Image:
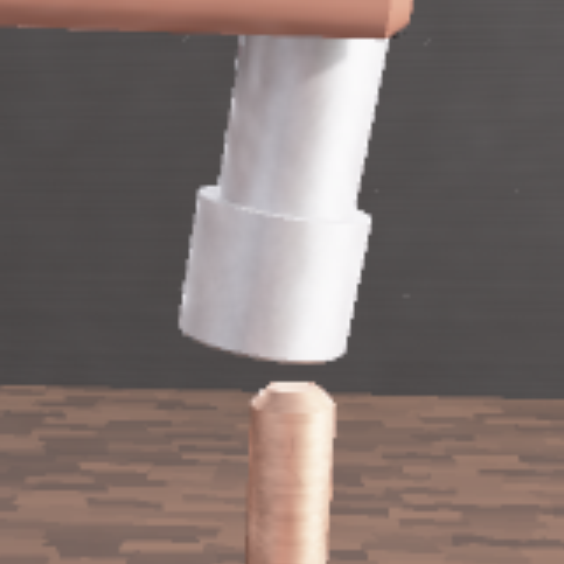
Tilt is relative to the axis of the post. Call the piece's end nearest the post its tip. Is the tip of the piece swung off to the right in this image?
No.
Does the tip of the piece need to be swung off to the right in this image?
Yes.
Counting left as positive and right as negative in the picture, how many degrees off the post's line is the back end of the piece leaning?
-8°
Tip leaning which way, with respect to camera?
Away from the camera.
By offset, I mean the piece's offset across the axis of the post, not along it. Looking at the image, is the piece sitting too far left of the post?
Yes
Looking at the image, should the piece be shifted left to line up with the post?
No
